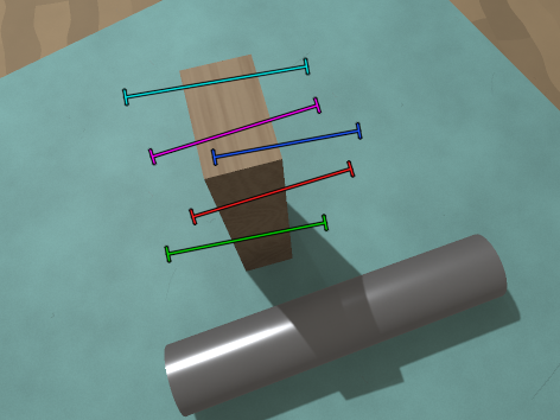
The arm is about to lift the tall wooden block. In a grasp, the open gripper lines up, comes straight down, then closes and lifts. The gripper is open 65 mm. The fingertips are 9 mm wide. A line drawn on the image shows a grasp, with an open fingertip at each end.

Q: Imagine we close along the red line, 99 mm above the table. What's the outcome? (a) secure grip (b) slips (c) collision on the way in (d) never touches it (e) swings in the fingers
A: a
